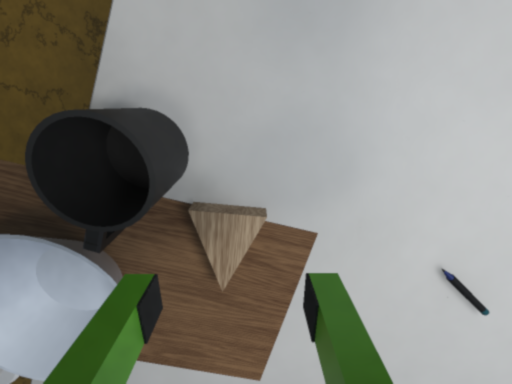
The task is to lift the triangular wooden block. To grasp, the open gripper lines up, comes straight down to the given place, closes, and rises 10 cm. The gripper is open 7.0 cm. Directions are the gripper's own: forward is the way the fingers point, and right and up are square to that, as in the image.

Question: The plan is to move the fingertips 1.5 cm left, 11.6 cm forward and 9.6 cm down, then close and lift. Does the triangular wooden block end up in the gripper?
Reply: Yes
